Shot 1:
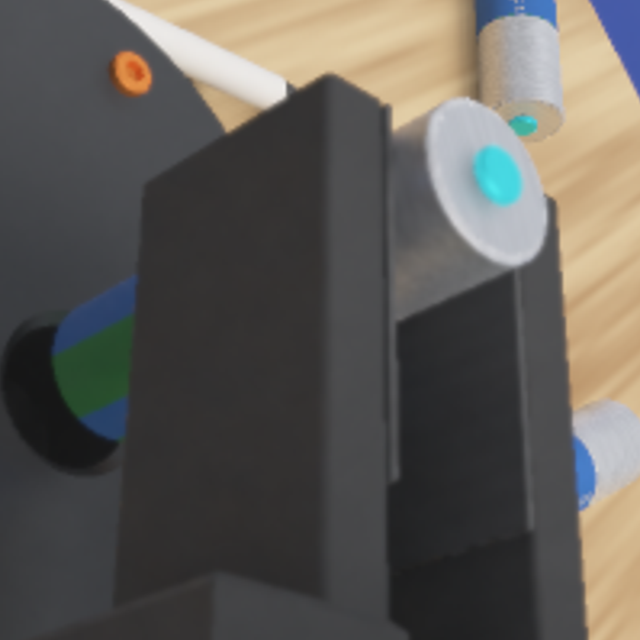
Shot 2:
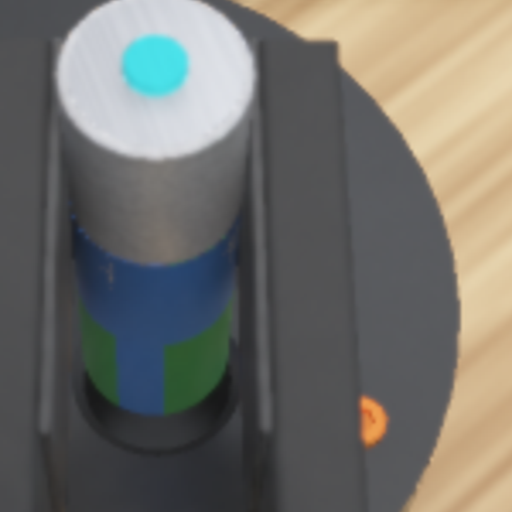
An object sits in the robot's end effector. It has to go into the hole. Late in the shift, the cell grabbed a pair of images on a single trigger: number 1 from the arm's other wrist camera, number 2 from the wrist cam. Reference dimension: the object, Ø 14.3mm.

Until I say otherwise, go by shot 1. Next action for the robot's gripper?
It's lined up and straight, so guide it straight in.
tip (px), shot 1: [111, 371]
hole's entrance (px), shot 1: [74, 392]
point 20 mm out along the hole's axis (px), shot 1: [200, 328]
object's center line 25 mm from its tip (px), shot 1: [281, 285]
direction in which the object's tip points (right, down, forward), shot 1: [-0.71, 0.35, 0.61]
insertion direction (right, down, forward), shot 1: [-0.71, 0.35, 0.61]
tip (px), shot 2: [155, 348]
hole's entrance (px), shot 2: [157, 374]
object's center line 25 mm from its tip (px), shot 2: [155, 230]
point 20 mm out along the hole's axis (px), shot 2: [157, 289]
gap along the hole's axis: 6.4 mm
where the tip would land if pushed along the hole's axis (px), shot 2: [155, 373]
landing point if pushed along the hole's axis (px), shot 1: [73, 391]
